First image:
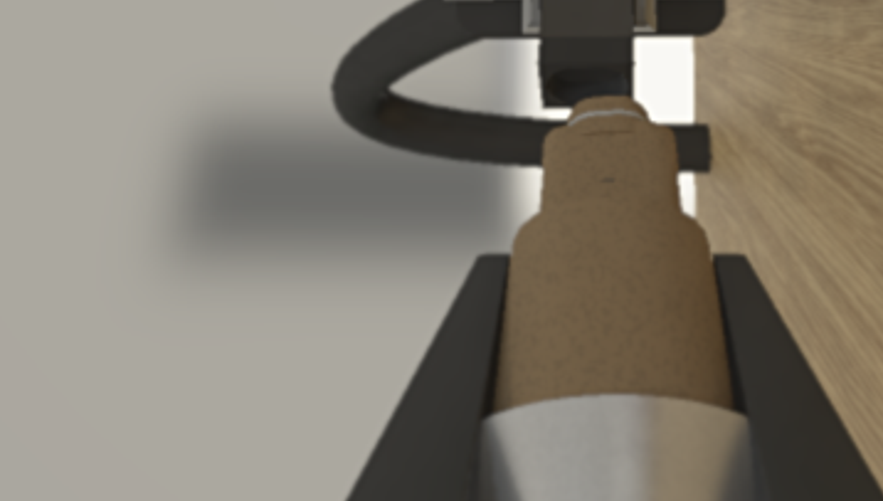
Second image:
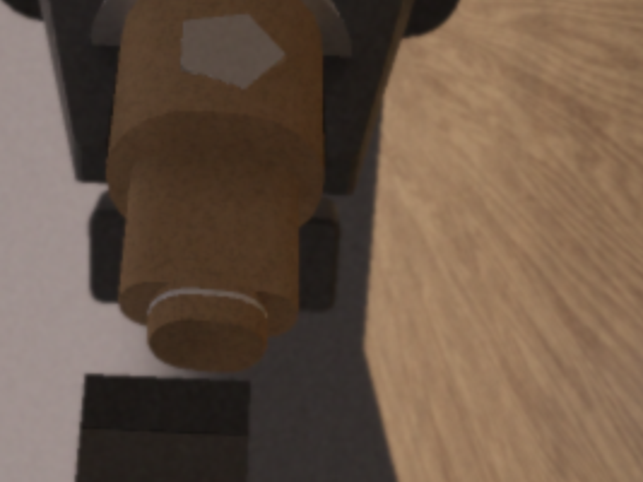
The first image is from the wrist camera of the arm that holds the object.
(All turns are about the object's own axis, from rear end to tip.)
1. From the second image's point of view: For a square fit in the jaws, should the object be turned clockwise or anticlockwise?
anticlockwise
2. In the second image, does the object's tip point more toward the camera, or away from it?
toward
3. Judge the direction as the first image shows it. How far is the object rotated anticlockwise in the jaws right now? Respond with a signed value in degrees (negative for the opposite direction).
+4
